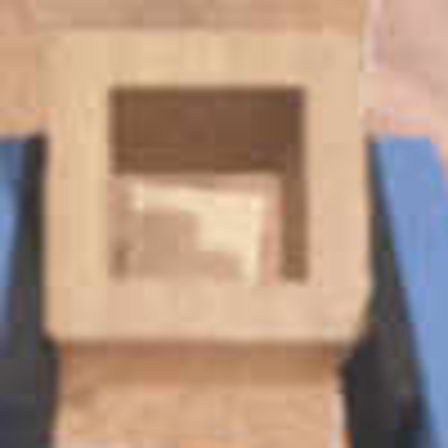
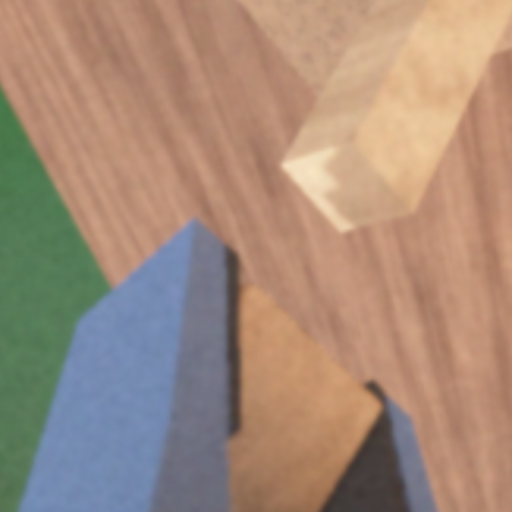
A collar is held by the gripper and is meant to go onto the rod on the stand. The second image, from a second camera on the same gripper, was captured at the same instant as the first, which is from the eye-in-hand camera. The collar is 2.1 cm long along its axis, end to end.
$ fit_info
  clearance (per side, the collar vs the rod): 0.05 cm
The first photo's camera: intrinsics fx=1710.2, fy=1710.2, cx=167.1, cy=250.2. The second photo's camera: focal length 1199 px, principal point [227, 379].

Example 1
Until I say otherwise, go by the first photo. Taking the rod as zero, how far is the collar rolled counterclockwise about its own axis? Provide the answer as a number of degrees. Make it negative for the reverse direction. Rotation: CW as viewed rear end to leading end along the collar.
5.4
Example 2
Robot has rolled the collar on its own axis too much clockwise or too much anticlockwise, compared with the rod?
anticlockwise
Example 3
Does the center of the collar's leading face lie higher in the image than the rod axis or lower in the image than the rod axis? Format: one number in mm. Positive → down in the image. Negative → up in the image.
1
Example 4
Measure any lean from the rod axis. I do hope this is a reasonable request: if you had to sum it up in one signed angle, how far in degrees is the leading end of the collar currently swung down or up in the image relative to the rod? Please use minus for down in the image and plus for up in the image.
-9.5°
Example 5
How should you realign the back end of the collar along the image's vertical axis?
Tilt it down
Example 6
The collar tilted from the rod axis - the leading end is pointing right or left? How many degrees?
left, 0.9°
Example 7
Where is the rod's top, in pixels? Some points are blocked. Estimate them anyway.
[193, 254]
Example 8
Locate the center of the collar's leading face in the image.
[195, 256]
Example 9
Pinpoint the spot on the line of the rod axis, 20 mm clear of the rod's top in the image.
[197, 241]
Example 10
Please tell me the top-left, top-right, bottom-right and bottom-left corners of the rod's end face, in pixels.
[134, 184], [264, 196], [252, 326], [122, 313]
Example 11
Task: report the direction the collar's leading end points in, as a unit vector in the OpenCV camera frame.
[-0.02, 0.21, 0.98]
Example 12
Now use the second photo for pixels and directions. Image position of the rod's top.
[346, 188]
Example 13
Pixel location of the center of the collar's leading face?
[268, 349]
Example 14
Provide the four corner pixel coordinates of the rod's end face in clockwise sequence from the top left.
[280, 164], [352, 141], [413, 213], [340, 231]
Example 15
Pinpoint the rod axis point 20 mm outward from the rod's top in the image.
[273, 325]
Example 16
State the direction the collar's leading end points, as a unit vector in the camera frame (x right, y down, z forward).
[0.53, -0.79, 0.32]
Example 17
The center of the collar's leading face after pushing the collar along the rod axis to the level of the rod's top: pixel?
[354, 186]
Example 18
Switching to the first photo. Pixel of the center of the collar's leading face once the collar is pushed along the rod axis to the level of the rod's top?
[191, 269]
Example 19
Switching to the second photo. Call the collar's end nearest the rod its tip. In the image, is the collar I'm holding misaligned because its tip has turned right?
Yes
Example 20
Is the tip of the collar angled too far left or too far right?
Too far right
